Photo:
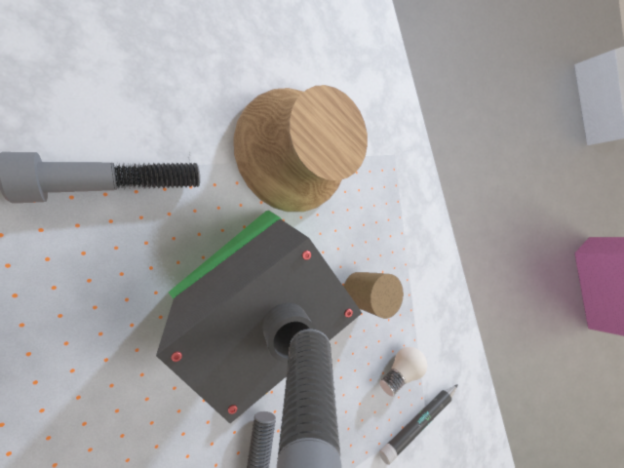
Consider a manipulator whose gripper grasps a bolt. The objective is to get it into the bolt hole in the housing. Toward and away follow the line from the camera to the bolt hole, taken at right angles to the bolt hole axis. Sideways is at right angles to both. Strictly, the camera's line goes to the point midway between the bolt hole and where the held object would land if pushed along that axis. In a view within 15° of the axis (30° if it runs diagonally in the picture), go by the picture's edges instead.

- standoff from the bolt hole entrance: 8.9 mm
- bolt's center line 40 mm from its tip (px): (309,444)
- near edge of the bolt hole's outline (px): (284,324)

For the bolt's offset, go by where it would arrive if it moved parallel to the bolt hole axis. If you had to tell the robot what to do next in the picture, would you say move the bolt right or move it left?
I'd say move it left.

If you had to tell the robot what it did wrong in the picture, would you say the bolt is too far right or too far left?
I'd say it's too far right.
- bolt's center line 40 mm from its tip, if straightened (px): (356,426)
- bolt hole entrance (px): (293,340)
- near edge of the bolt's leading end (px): (302,330)
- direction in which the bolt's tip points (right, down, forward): [0.00, -0.28, 0.96]
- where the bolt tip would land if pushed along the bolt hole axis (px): (303,334)
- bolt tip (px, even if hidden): (310,346)
